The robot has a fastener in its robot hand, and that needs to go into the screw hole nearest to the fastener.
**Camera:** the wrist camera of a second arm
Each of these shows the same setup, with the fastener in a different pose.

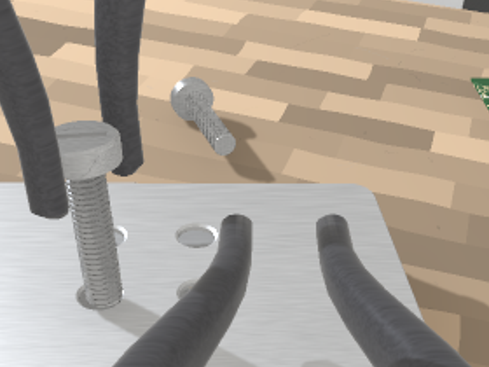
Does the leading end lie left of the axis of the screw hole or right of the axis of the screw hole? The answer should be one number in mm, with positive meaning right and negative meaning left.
1.3
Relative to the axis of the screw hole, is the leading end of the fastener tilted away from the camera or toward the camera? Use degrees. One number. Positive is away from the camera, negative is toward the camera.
-4
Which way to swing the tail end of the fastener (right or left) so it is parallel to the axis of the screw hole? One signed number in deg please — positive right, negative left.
4
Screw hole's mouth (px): (99, 294)
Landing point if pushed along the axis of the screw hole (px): (105, 303)

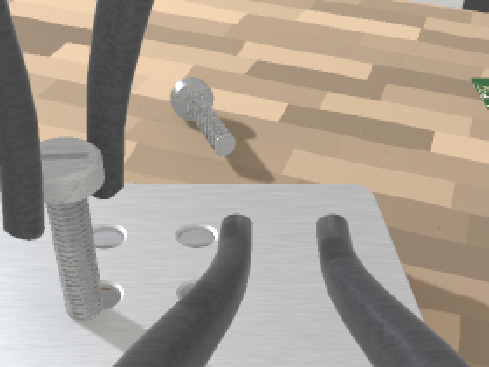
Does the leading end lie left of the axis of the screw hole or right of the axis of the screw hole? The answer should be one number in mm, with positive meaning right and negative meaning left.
-4.2
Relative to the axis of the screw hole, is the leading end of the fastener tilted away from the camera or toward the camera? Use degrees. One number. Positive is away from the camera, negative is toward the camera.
2
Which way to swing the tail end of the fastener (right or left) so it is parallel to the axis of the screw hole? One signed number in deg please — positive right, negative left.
3
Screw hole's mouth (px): (99, 294)
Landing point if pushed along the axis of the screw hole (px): (85, 310)

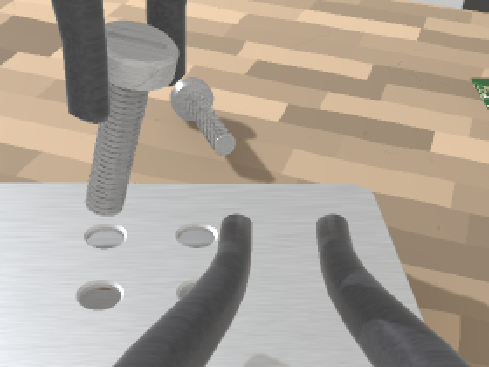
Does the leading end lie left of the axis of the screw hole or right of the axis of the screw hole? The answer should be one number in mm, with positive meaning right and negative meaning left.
2.5
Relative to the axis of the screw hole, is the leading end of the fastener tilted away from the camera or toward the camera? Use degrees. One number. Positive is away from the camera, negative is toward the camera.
8
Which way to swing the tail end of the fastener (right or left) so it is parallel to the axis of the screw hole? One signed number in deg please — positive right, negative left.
-11
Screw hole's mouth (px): (99, 294)
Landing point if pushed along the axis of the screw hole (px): (109, 290)

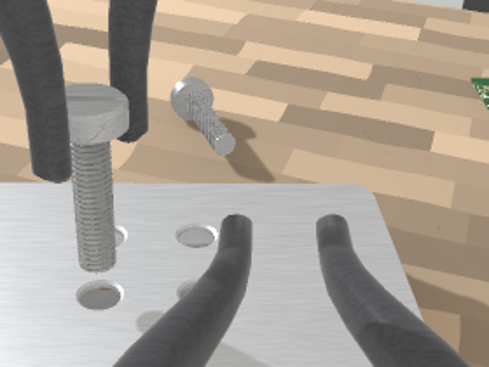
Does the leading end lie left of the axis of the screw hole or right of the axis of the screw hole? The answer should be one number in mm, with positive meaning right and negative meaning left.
0.0
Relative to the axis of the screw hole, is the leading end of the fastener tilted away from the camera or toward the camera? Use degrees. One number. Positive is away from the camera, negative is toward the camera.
0
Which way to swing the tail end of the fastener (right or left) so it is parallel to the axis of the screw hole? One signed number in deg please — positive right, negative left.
0
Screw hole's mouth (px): (99, 294)
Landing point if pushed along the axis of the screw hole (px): (99, 294)

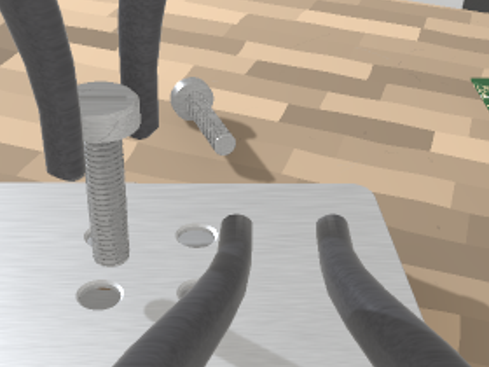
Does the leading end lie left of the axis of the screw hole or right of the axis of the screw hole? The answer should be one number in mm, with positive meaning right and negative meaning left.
3.7
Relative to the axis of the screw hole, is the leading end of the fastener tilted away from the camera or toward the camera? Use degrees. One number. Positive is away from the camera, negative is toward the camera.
1
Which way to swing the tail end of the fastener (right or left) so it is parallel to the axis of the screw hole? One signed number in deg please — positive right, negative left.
1
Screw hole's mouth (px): (99, 294)
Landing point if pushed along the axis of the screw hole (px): (113, 285)

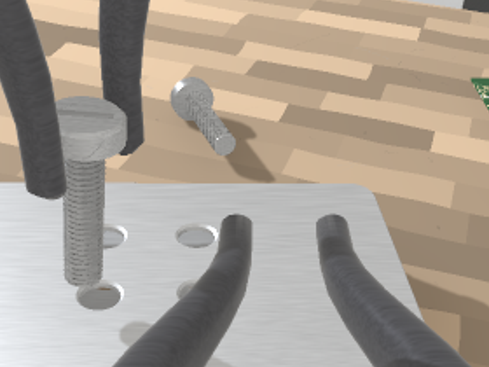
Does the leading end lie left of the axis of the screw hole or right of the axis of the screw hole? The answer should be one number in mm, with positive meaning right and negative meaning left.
-3.9
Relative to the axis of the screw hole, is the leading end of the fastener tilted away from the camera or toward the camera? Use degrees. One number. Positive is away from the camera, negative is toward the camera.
2
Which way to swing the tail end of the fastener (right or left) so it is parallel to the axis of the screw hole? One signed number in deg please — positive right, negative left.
-4
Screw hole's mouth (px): (99, 294)
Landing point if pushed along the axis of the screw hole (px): (85, 306)
